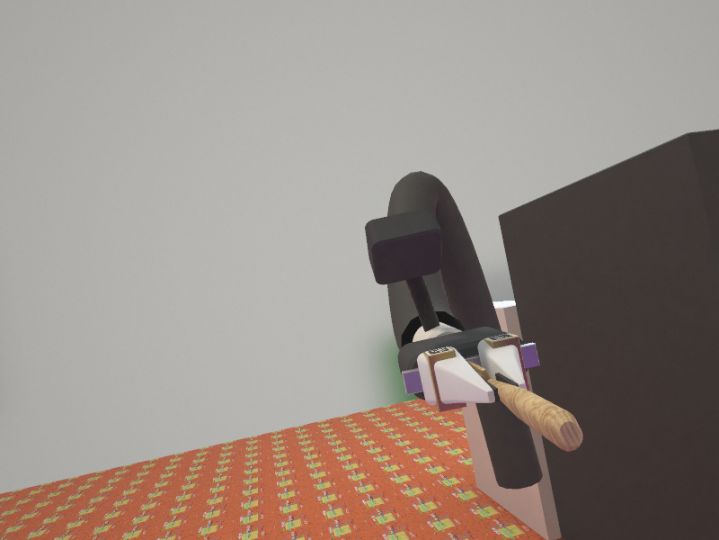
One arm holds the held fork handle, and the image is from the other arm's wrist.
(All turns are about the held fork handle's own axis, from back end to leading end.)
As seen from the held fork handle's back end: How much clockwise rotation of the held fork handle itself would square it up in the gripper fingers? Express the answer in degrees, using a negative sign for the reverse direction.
-15
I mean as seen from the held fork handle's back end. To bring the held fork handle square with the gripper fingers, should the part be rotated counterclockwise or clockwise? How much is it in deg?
counterclockwise, 15°
